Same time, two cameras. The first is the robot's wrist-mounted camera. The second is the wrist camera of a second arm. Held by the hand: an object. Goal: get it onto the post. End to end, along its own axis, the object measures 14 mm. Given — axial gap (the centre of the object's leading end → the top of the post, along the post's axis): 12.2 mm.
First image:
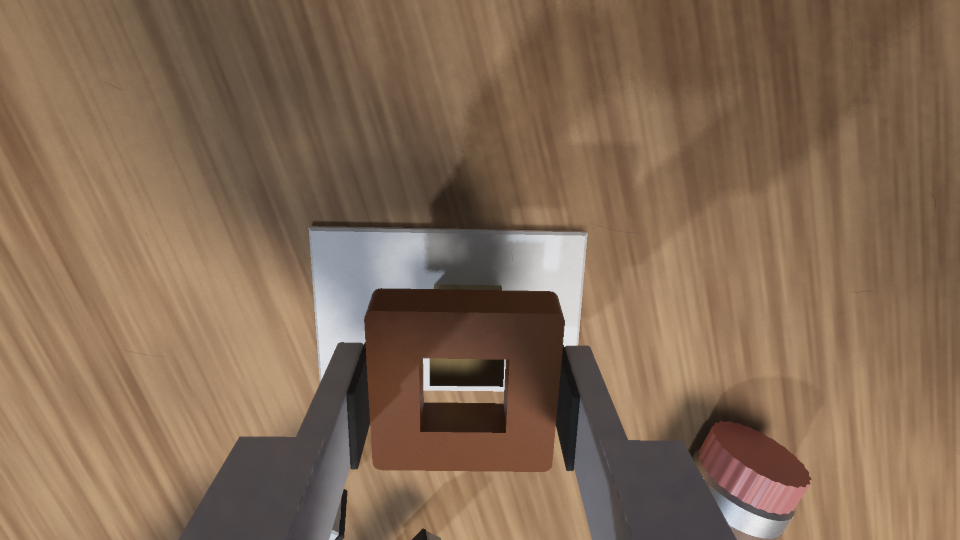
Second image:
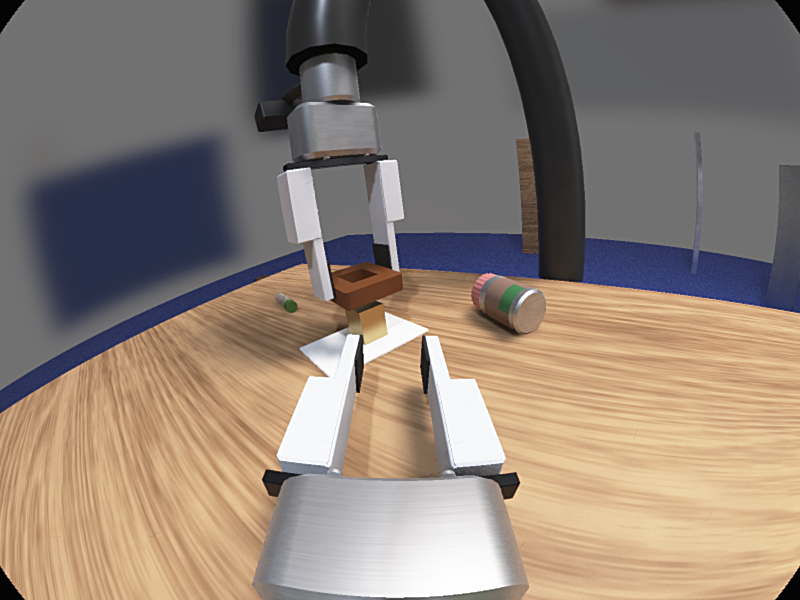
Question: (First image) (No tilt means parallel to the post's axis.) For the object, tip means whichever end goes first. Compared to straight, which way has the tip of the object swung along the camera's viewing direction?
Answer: Toward the camera
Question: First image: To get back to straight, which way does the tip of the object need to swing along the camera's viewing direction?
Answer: Away from the camera
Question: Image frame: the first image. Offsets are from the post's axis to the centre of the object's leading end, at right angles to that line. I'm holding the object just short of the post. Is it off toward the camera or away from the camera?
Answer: It's off toward the camera.
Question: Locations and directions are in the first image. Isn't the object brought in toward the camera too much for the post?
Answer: Yes
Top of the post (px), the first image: [467, 353]
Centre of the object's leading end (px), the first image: [464, 368]
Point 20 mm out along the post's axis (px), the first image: [466, 385]
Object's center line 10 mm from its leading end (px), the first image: [463, 388]
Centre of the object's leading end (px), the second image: [359, 291]
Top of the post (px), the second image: [363, 304]
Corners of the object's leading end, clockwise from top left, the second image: [317, 293], [368, 275], [404, 289], [348, 311]
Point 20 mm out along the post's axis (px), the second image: [359, 282]
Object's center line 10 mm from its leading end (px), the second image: [358, 280]
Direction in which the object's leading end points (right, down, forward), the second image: [0.08, 0.91, 0.41]
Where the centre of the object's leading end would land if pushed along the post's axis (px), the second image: [362, 305]
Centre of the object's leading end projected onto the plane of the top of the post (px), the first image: [464, 350]
